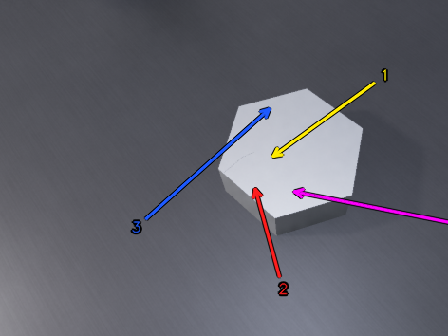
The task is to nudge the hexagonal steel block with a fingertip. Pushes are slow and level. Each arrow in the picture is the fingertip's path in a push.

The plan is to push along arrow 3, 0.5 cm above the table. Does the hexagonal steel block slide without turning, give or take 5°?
No
